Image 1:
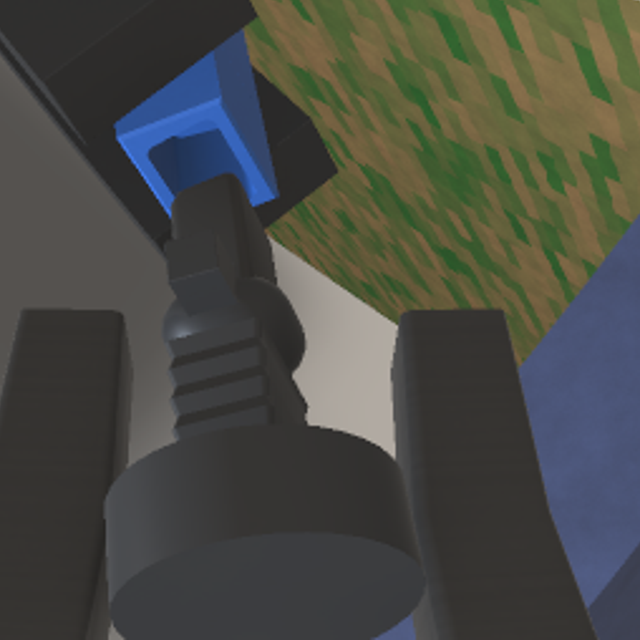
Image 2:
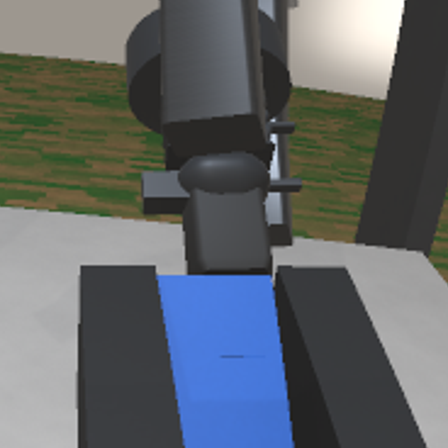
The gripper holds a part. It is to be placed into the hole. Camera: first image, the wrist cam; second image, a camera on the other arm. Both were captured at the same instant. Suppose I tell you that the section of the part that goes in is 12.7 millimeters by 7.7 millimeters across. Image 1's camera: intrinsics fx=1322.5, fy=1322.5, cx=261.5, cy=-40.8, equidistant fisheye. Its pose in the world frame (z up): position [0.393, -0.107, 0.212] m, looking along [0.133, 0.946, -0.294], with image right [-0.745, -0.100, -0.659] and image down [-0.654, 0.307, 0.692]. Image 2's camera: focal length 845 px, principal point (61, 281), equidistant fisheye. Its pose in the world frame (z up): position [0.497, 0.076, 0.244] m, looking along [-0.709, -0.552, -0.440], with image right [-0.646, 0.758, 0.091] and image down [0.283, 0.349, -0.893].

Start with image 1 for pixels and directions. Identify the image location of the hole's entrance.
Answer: (200, 170)

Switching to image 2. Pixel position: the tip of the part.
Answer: (233, 280)

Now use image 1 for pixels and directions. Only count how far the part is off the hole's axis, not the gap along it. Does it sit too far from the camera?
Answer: Yes.

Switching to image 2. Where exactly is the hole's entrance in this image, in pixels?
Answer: (205, 294)

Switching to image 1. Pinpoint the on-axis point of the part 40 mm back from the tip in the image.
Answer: (262, 558)

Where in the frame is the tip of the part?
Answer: (219, 211)

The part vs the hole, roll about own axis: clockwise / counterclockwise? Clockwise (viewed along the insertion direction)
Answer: Clockwise

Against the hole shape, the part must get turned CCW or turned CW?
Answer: CCW

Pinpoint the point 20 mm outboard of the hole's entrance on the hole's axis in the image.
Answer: (225, 324)

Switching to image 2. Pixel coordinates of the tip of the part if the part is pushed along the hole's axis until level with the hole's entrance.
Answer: (235, 294)

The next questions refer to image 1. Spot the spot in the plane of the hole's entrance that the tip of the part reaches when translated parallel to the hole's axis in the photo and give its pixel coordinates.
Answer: (216, 195)

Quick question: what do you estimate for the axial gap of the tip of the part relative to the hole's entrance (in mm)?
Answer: 2 mm

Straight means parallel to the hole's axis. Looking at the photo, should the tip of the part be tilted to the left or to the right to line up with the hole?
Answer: To the left.

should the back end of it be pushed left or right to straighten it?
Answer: right

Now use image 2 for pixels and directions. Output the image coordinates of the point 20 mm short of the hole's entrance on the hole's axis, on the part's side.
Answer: (193, 180)

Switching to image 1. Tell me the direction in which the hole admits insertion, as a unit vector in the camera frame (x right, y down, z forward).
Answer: [-0.15, -0.59, 0.79]

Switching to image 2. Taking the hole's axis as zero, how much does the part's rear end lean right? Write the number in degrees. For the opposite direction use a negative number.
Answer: 0
